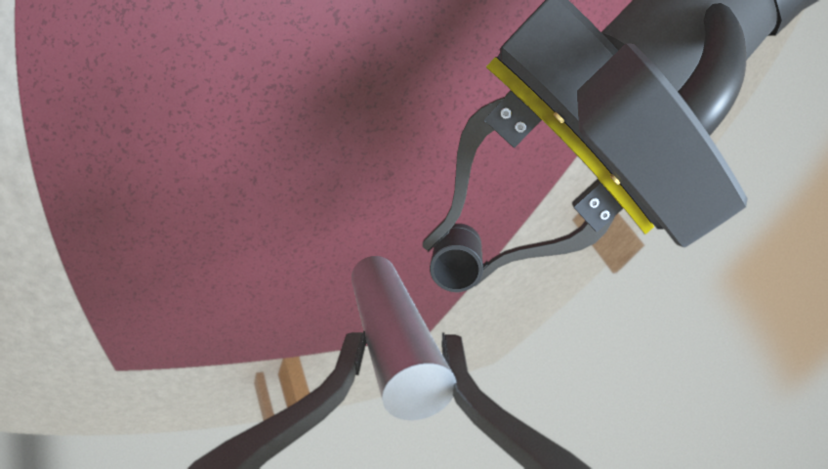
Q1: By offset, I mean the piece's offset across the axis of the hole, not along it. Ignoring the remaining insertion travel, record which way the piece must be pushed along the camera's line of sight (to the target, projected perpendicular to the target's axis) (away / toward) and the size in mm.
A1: Away, 3 mm
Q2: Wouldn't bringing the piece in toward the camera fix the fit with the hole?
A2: No
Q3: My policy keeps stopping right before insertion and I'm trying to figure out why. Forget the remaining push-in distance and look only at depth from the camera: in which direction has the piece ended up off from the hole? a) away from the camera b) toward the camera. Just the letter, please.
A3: b
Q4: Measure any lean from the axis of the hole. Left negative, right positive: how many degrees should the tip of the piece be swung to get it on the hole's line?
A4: 20.7°
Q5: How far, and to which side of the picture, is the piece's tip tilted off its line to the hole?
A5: 20.7° to the left
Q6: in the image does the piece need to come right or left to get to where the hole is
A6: right
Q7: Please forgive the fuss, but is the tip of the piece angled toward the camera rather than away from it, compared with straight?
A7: No
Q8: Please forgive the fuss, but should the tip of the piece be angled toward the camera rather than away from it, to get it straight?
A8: Yes
